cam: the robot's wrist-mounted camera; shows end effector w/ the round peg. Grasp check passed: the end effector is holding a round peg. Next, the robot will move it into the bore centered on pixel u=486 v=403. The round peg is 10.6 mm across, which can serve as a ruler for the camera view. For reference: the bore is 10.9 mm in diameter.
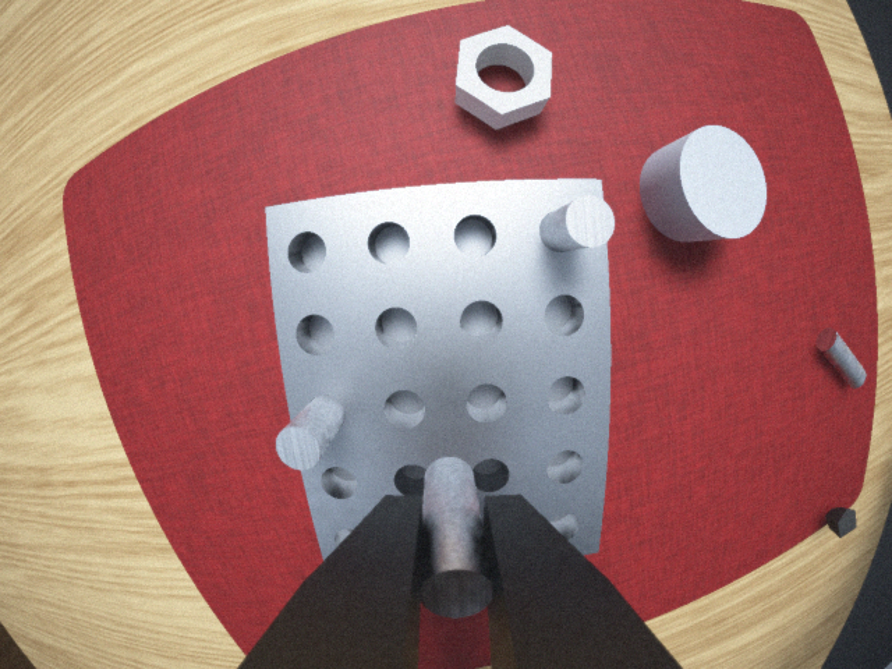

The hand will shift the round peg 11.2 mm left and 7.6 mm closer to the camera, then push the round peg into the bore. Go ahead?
No. That move goes the wrong way. Move the round peg 11.2 mm right and 7.6 mm closer to the camera. Then guide it straight in.
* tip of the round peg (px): [449, 478]
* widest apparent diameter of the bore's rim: 41 px
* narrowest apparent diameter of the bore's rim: 38 px
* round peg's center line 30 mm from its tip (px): [455, 572]
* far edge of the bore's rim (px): [488, 422]
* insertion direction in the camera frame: [0.00, -0.15, 0.99]
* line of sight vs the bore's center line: 19°
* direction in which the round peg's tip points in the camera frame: [-0.02, -0.17, 0.98]
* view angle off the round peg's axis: 30°
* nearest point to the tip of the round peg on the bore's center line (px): [497, 439]
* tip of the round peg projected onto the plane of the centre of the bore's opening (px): [448, 435]
